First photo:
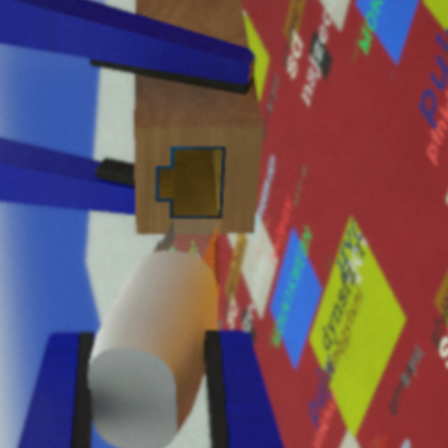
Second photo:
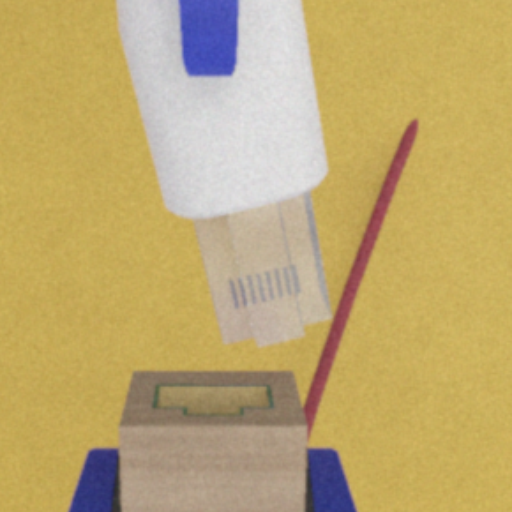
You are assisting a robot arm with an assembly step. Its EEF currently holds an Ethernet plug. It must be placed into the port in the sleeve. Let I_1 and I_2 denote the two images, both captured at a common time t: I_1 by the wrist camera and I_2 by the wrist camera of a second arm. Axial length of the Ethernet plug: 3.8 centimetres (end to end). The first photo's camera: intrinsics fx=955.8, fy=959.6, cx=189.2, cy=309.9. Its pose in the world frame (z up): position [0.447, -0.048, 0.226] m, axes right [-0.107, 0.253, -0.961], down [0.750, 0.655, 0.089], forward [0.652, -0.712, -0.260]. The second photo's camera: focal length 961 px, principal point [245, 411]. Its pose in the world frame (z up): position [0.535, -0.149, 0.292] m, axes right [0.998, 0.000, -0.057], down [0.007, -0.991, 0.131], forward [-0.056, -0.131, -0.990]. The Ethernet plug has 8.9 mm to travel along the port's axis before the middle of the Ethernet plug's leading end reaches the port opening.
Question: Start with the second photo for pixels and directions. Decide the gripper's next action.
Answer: Tilt the Ethernet plug's rear end 12° right and 15° away from the camera, pivoting on its leading end. Roll it 4° clockwise, as seen from its rear end. Shift the Ethernet plug 6.4 mm left. Then slide it straight in.
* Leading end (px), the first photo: [197, 255]
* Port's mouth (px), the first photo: [196, 183]
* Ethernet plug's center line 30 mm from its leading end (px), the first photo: [149, 363]
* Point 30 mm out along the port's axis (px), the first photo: [207, 321]
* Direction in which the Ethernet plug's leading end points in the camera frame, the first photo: [0.20, -0.48, 0.85]
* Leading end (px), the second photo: [273, 318]
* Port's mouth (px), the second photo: [213, 396]
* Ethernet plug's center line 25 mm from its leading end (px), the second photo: [224, 86]
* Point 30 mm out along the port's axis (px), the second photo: [213, 112]
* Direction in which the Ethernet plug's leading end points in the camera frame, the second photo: [0.20, 0.81, 0.56]
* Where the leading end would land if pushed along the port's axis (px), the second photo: [271, 396]
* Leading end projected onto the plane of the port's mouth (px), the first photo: [195, 218]
